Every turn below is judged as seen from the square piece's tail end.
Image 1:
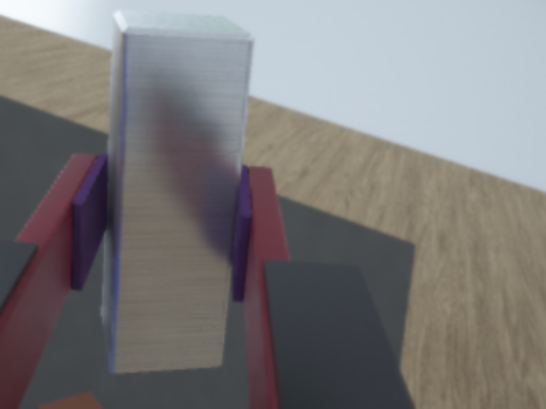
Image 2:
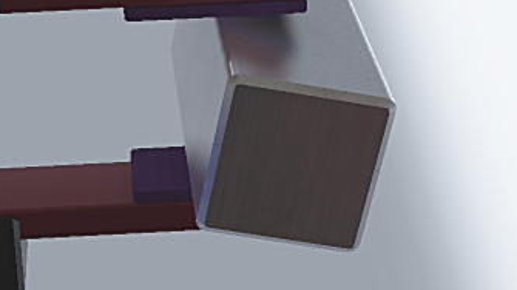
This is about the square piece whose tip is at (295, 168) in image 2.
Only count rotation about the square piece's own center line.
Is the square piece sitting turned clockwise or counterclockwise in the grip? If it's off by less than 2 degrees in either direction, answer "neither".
Counterclockwise
